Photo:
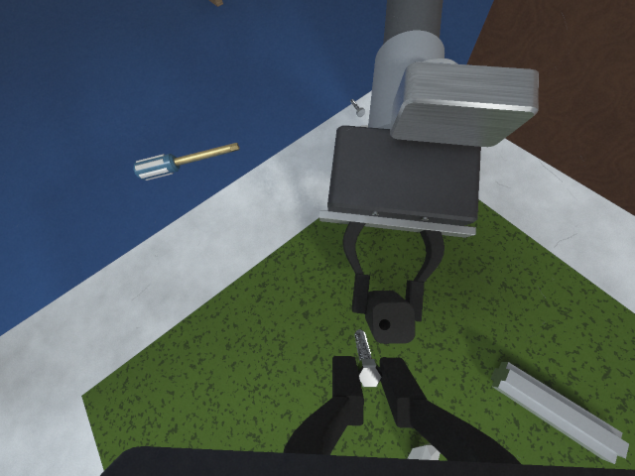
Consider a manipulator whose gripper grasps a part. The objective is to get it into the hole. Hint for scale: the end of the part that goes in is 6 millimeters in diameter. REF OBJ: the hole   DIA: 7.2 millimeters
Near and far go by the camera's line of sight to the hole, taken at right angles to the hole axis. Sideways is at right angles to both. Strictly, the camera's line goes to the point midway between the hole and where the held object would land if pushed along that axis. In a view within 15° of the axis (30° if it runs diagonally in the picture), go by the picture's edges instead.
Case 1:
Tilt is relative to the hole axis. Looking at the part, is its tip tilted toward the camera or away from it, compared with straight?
toward
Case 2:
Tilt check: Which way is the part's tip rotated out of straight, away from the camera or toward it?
The tip is rotated 3° toward the camera.
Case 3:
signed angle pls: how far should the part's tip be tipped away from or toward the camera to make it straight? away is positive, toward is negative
+3°
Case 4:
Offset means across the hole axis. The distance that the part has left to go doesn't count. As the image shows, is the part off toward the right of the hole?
No
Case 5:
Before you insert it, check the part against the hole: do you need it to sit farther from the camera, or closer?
Farther
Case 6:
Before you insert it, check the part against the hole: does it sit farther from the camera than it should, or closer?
Closer
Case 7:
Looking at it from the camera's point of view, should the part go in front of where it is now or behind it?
behind
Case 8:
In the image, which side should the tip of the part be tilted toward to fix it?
Left
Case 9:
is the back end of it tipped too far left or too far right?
left
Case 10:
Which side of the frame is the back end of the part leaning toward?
Left
